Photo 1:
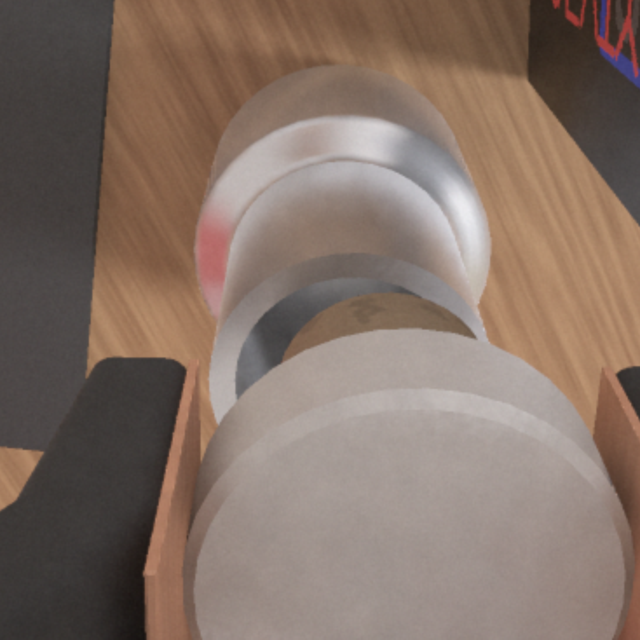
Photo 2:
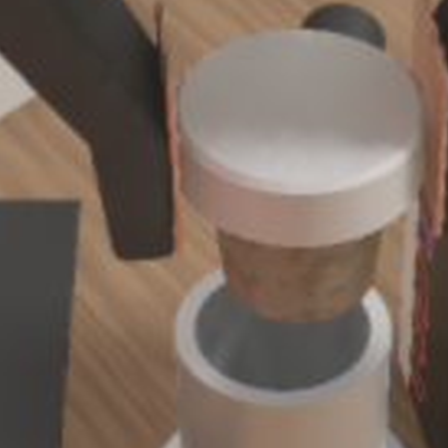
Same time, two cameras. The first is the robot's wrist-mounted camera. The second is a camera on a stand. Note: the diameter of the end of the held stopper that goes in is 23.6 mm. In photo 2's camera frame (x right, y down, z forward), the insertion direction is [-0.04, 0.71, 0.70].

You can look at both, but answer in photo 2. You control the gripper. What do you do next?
Shift the held stopper 2.3 mm left and 4.0 mm toward the camera. Then slide it straight in.
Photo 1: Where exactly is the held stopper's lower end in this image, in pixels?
(384, 389)
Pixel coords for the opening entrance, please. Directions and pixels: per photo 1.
(351, 384)
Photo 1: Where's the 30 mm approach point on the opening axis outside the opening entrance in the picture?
(365, 582)
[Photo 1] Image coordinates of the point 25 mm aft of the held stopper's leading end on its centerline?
(405, 563)
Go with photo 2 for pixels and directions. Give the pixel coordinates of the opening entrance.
(282, 327)
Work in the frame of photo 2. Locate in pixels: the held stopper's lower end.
(299, 269)
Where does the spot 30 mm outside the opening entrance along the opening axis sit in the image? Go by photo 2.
(282, 159)
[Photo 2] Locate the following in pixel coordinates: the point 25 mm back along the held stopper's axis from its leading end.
(299, 125)
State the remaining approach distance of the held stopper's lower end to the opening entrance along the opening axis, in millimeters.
7.2 mm
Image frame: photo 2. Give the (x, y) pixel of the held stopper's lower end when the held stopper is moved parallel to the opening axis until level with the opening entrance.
(299, 307)
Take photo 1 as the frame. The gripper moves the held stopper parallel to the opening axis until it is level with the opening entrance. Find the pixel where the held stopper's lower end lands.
(379, 353)
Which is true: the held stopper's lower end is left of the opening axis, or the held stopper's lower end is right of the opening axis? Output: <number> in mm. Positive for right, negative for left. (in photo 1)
3.2
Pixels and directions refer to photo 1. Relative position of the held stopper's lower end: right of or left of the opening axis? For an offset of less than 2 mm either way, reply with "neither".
Right
